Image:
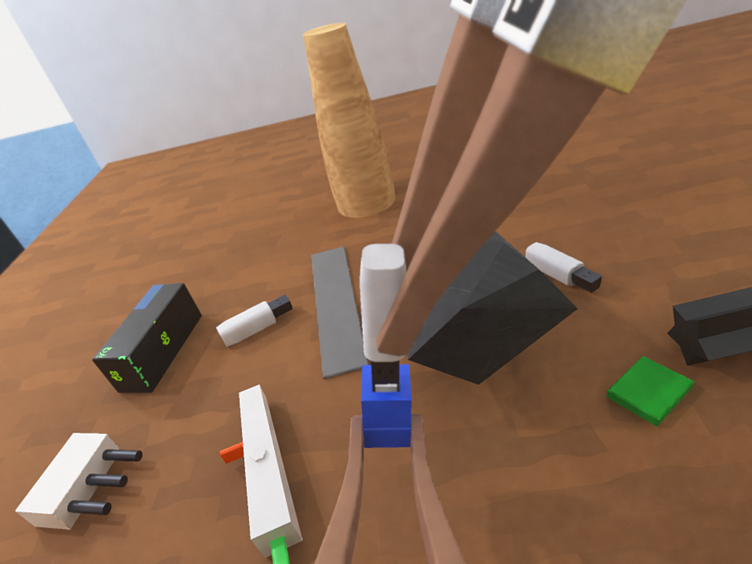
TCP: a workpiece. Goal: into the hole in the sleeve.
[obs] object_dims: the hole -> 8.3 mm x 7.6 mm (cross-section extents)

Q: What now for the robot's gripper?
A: It's lined up and straight, so push it straight in.
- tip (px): (385, 375)
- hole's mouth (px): (386, 381)
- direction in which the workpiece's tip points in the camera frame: [0.03, 0.80, 0.61]
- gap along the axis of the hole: 2.9 mm
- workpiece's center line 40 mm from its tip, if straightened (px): (383, 265)
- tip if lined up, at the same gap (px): (385, 375)
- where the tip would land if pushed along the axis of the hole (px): (385, 381)
